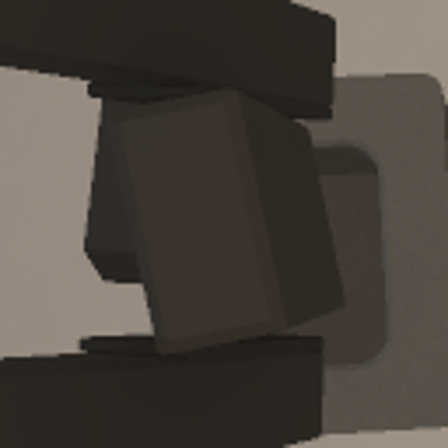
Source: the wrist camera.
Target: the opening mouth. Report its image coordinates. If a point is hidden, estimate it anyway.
(310, 256)
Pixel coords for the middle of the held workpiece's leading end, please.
(280, 226)
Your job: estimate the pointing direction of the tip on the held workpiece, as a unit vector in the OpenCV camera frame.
[-0.08, -0.06, 0.99]
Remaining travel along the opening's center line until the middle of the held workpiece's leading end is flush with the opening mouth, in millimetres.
Hard to tell when looking along the axis: about 8 to 27 mm. A look from the side would help.
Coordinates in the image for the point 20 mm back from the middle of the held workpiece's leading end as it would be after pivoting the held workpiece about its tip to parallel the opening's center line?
(242, 200)
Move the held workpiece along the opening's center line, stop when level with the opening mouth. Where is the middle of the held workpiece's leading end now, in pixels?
(309, 245)
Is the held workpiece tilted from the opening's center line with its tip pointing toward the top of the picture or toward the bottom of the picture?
up
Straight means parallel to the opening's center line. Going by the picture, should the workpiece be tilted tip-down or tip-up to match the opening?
tip-down
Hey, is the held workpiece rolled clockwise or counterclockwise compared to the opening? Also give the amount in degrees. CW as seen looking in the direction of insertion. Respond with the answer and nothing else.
8° counterclockwise
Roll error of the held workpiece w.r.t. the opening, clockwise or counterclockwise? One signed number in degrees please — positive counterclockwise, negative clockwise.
8
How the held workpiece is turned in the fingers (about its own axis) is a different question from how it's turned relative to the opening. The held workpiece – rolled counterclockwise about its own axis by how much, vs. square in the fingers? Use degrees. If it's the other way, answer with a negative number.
14
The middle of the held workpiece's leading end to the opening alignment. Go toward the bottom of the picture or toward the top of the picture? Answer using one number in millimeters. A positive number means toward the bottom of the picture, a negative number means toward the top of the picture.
1
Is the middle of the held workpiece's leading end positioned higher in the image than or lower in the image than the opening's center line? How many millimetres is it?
1 mm higher
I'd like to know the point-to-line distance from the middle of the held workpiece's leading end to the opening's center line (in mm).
1
